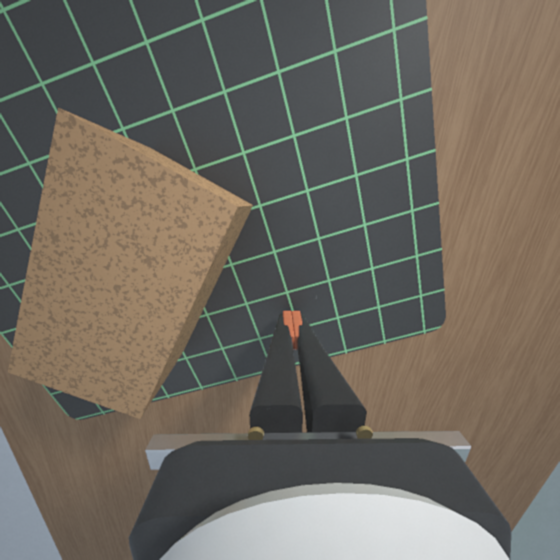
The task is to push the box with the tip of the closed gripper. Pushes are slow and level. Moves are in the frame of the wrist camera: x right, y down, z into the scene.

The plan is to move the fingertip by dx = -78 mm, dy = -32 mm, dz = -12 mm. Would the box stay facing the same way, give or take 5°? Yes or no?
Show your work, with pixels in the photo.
The push goes from (291, 316) to (177, 272).
In the photo, it goes mostly left.
The center of mass is at (145, 278). Projected to the push's height, it's at (163, 268).
The push's line passes through the center of mass.
Pushing left, through the center of mass, slides it with almost no turn.
Answer: Yes

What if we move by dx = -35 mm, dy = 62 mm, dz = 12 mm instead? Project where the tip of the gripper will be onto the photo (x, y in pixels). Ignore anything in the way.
(246, 392)
